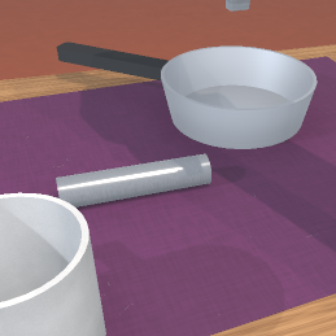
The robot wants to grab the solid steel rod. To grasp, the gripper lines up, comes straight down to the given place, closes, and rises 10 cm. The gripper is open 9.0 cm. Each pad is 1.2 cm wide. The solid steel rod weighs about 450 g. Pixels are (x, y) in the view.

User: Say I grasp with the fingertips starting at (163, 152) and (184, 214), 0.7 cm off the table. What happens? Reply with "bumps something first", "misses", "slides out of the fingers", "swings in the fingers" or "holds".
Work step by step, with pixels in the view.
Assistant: Way in: clear.
The fingers overlap it by 1.8 cm from their tips.
Width at the pads: 2.4 cm
Once gripped, the pads press on it head-on.
Weight: about 450 g
Center of mass: (136, 180), 2.9 cm horizontally from the middle of where it's gripped
The pads can hold that.
Answer: holds
